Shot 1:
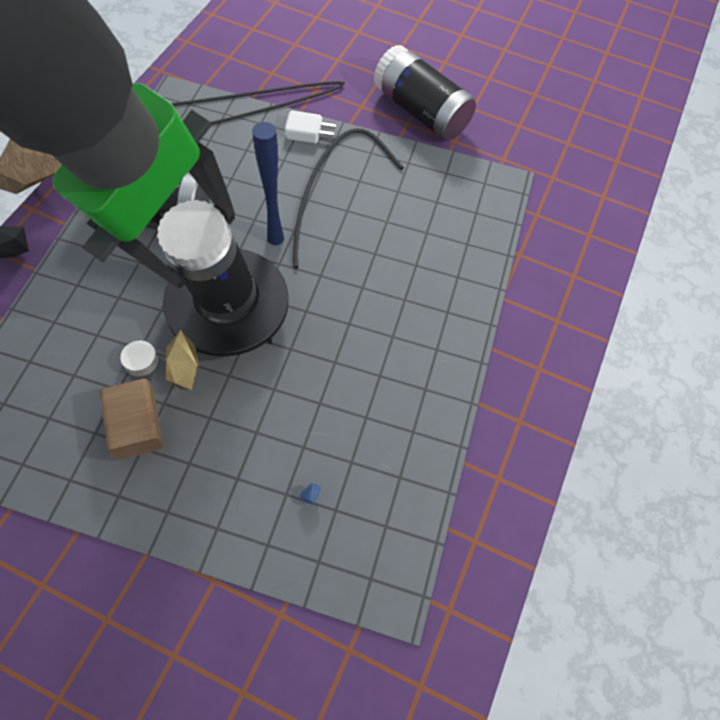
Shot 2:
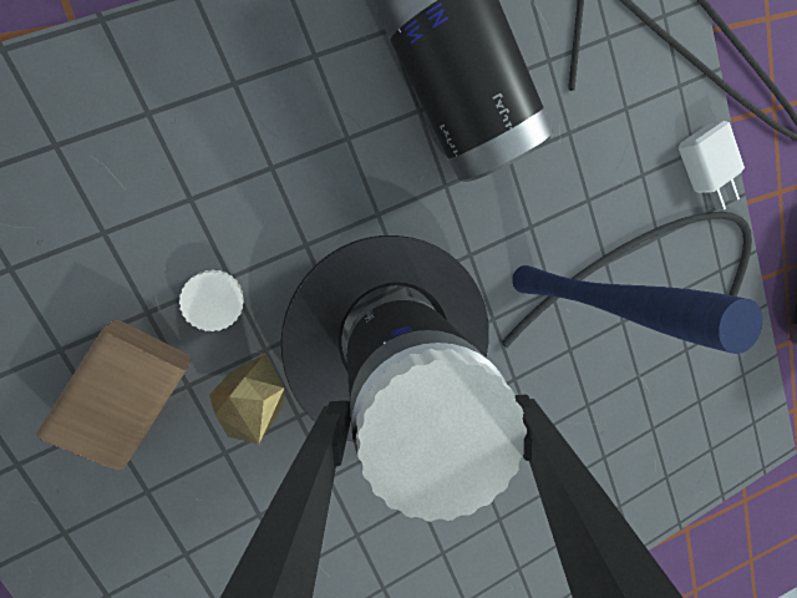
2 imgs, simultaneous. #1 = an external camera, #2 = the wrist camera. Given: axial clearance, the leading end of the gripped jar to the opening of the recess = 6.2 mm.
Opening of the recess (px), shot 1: (225, 295)
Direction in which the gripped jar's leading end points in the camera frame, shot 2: [-0.12, -0.16, 0.98]
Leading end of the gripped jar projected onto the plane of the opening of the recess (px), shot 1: (227, 296)
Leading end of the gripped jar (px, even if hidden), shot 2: (398, 346)
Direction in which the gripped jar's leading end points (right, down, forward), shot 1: [0.04, 0.34, 0.94]
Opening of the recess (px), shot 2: (395, 339)
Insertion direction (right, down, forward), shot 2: [-0.28, -0.15, 0.95]

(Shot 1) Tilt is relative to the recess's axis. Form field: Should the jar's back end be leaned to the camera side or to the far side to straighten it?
The back end should be leaned 5° to the far side.

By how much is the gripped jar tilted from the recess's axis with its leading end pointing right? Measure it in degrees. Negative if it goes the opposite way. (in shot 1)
8

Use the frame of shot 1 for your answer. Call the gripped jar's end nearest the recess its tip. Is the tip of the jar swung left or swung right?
It's swung right.
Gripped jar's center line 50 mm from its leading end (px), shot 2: (413, 377)
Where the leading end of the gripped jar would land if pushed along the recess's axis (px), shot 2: (395, 343)
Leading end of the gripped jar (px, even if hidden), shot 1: (226, 293)

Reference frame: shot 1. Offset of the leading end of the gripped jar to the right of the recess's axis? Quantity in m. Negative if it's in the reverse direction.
0.0013
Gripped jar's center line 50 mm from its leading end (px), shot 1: (212, 267)

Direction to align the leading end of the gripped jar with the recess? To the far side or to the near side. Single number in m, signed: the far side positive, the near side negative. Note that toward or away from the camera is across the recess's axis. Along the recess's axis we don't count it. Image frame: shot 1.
0.0022

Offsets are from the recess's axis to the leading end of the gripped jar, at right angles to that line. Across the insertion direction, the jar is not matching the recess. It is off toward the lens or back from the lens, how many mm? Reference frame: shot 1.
Toward the lens, 2.2 mm.
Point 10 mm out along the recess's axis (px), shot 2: (400, 343)

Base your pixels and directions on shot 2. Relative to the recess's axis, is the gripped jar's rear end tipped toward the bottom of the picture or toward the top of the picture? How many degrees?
0°
